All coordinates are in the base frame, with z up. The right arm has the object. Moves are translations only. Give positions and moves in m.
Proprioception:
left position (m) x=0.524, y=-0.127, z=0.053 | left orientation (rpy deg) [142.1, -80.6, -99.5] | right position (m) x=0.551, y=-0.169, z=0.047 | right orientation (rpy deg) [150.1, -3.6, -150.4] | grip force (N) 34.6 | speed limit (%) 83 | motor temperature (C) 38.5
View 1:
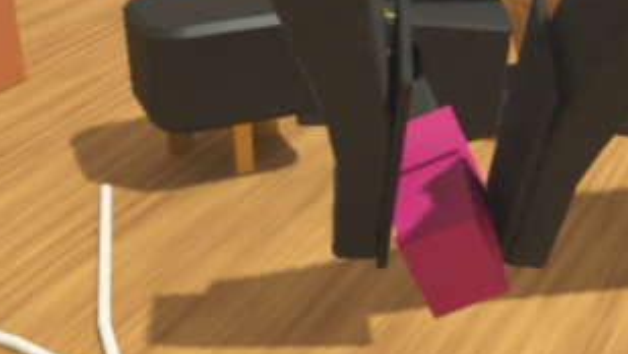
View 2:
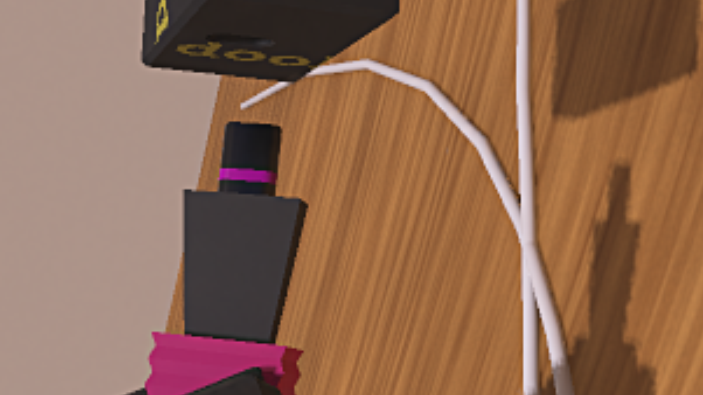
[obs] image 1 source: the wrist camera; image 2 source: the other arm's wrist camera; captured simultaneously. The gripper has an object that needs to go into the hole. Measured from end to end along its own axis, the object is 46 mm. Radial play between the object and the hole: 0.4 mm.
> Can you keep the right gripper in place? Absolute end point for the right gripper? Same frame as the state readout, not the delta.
x=0.551, y=-0.169, z=0.047
